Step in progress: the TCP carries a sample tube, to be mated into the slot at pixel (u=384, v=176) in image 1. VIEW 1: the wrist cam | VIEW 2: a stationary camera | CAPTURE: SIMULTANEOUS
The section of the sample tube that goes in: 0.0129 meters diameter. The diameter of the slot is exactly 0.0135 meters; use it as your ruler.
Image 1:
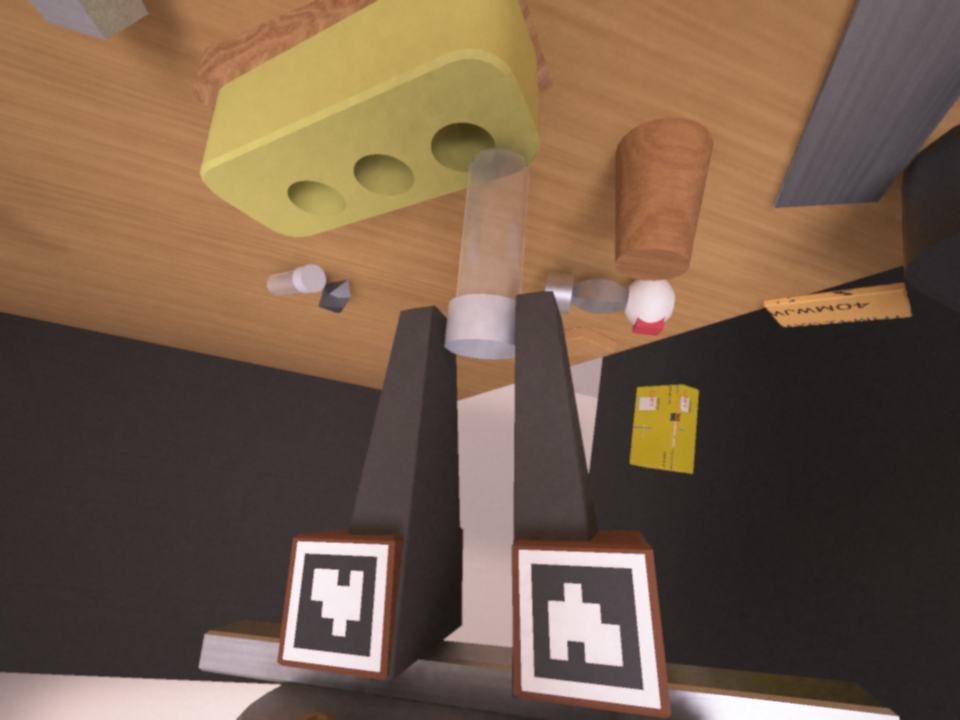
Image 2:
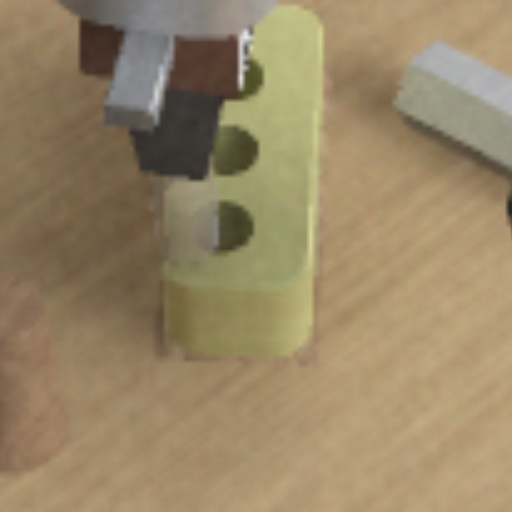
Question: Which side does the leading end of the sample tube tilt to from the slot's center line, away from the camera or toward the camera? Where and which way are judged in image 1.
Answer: Toward
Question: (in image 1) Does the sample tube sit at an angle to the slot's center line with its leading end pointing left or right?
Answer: Right
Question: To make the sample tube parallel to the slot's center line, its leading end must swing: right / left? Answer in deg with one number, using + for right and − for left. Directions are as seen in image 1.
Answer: -4
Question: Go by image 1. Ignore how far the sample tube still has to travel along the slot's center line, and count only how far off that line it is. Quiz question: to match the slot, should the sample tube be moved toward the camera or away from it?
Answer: Away from it
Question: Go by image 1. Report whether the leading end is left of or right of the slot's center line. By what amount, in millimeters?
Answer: 25 mm right
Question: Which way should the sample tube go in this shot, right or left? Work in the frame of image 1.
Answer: It should go left.
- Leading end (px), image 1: [499, 166]
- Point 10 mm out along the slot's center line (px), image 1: [381, 214]
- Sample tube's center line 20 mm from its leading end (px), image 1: [492, 251]
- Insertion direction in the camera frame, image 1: [0.01, -0.96, 0.29]
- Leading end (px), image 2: [187, 243]
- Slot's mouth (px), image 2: [227, 150]
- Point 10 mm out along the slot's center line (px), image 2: [226, 118]
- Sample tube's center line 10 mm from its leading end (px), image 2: [184, 208]
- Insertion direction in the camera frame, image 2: [0.05, 0.72, 0.70]
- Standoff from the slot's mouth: 1 mm
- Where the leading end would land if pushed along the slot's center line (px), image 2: [187, 246]
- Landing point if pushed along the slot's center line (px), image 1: [499, 161]
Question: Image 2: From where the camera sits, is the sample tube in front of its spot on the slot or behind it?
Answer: in front
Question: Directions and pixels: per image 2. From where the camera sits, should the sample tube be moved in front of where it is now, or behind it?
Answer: behind
